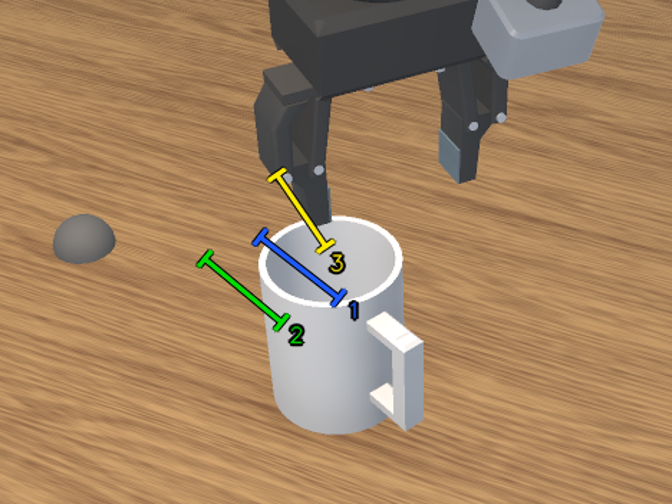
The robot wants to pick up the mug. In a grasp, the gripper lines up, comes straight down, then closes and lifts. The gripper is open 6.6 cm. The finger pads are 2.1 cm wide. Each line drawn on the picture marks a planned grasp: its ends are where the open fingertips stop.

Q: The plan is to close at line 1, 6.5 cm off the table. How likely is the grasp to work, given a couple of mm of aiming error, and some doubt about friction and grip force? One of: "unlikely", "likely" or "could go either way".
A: likely
